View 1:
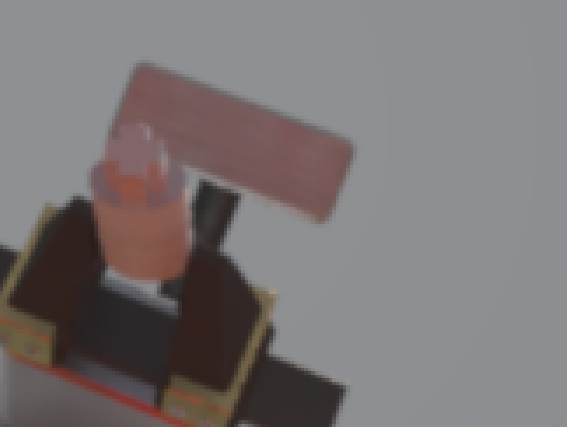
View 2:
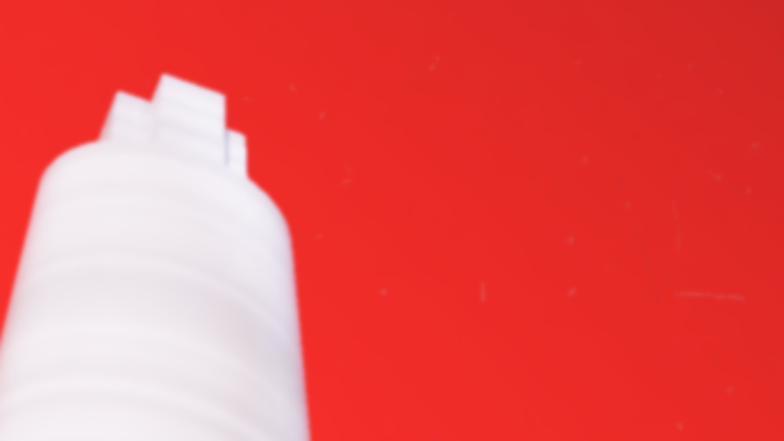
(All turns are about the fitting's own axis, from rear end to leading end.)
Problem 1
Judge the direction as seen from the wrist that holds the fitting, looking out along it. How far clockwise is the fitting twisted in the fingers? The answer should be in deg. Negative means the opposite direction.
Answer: 19
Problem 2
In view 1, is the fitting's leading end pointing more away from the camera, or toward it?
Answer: toward
